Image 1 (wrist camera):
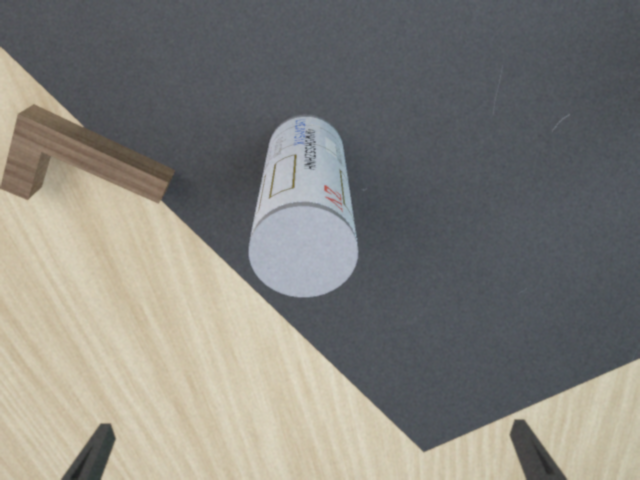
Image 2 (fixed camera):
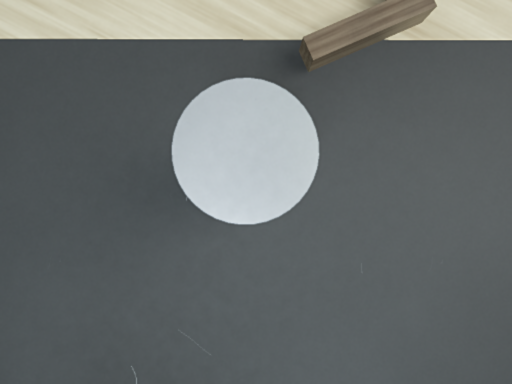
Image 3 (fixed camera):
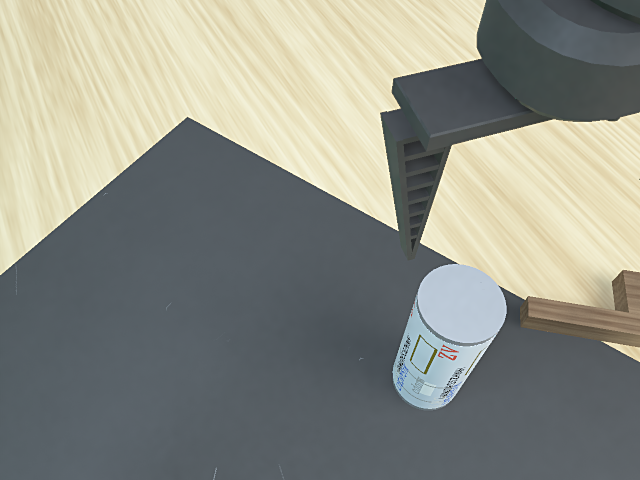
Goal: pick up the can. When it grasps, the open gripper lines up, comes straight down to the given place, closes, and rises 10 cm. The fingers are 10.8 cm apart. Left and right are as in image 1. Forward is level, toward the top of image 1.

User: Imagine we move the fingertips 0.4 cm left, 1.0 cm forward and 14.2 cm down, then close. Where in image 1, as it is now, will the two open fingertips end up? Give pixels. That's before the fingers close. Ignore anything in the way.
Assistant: (198, 175) and (410, 175)

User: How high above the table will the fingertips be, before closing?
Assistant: 10.4 cm

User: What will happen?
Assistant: A finger catches its edge, and pushes it aside.
